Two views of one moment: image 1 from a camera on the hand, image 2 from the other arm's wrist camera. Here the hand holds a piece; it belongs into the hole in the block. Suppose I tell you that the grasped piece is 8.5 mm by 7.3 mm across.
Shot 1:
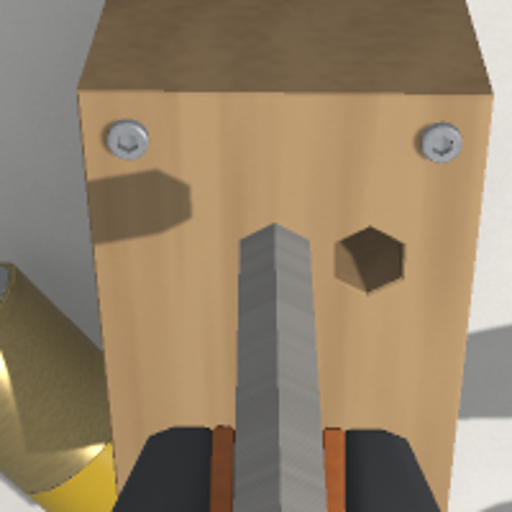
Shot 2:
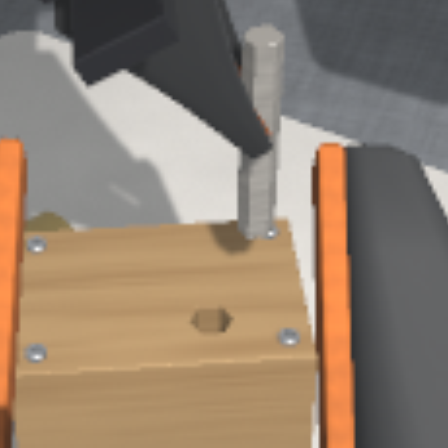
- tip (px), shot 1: x=274, y=256
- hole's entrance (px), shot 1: x=368, y=261
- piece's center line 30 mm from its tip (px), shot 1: x=278, y=438
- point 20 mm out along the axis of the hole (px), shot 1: x=377, y=360
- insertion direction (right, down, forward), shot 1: [-0.01, -0.60, 0.80]
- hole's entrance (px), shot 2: x=210, y=319
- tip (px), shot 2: x=255, y=227
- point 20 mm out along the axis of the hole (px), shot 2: x=211, y=252
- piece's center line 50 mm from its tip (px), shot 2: x=263, y=45
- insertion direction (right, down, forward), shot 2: [0.00, 0.83, 0.56]
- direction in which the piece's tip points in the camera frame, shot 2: [-0.01, 0.81, 0.58]
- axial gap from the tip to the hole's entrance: 16 mm
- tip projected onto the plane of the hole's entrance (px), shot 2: x=254, y=282
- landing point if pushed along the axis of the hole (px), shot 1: x=276, y=181
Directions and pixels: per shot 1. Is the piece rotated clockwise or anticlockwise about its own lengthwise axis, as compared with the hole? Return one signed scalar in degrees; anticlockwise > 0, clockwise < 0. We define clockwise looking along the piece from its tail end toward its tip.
-1
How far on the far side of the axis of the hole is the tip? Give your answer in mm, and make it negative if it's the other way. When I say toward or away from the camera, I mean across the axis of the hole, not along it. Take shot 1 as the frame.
-12
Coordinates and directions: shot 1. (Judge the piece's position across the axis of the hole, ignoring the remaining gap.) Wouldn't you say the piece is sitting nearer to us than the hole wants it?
Yes
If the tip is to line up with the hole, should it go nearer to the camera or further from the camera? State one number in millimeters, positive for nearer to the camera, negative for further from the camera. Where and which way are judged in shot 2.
12
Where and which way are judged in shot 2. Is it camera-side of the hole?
No.
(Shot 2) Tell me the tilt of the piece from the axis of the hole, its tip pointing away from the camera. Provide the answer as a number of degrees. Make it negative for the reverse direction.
1
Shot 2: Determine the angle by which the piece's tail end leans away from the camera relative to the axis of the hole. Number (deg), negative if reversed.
-1
